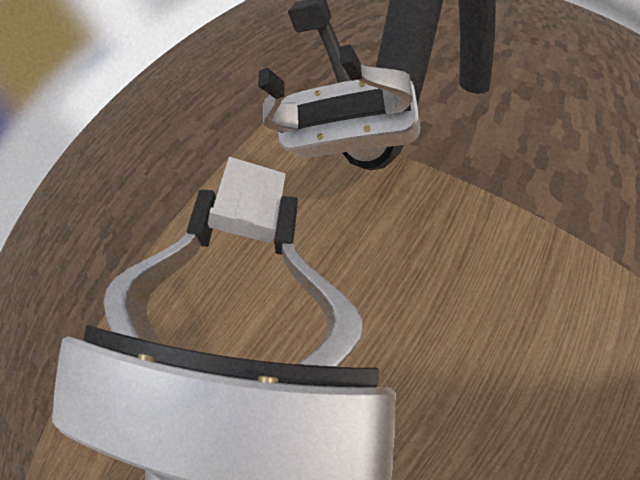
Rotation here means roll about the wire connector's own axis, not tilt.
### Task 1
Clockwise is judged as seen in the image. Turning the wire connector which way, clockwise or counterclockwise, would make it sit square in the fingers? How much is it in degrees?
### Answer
counterclockwise, 19°
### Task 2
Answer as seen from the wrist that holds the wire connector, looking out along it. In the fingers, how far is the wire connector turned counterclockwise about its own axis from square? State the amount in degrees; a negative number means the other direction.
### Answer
-19
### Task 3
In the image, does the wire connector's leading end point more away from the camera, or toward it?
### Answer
away
